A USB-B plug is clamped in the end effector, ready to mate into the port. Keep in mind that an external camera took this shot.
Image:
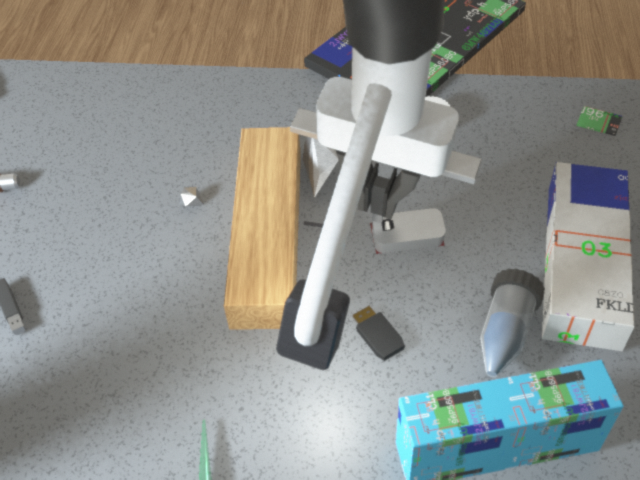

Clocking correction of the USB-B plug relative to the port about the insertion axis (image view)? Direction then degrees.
CCW 27 deg
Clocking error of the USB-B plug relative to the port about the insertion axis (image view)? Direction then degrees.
CW 27 deg
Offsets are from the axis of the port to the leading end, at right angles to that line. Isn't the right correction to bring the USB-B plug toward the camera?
Yes
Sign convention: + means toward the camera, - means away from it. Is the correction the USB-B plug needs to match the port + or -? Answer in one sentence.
The correction is +.
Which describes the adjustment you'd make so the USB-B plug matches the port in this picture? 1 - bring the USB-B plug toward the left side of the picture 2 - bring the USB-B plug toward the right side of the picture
2
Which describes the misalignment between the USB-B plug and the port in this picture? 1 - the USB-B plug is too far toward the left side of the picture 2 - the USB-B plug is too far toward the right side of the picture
1
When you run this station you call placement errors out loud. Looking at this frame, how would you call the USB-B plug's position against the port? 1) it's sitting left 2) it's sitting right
1
